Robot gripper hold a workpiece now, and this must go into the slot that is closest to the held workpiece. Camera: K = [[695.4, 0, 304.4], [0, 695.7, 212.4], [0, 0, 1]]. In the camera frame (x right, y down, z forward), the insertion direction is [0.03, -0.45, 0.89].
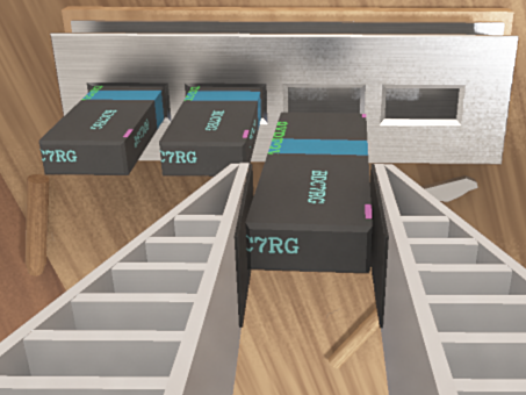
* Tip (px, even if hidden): (323, 129)
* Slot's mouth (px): (324, 104)
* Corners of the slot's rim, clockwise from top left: (287, 88), (360, 88), (359, 120), (287, 119)
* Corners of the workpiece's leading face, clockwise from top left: (284, 114), (362, 115), (361, 144), (284, 142)
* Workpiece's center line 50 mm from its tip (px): (311, 222)
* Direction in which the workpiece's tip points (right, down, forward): [0.06, -0.43, 0.90]
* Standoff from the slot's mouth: 35 mm
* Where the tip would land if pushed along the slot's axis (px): (323, 87)
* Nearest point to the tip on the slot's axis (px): (323, 149)

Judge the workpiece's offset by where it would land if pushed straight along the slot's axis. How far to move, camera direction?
5 mm away from the camera.

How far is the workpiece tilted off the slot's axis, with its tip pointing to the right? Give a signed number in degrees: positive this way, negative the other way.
2

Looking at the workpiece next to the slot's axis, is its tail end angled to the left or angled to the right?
Left
